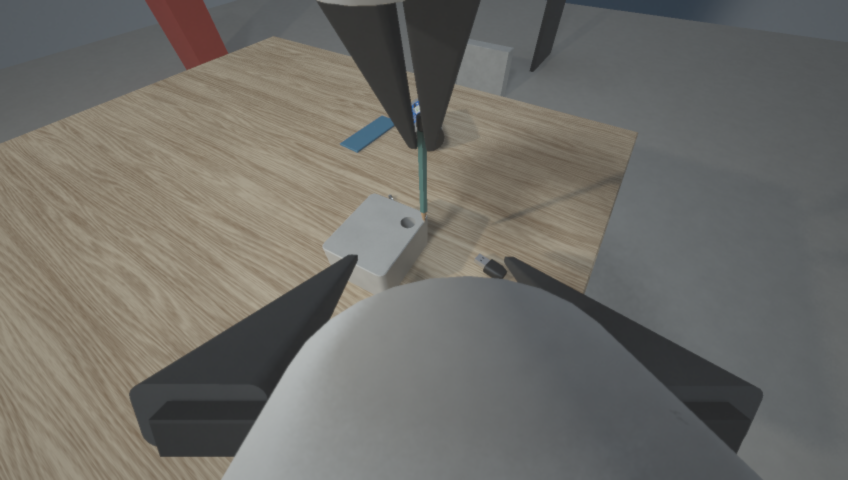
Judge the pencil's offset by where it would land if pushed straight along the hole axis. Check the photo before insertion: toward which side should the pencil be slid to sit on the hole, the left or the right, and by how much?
The left, 14 mm
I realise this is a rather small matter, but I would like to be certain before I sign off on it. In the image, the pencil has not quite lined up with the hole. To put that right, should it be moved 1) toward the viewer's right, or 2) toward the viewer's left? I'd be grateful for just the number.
2
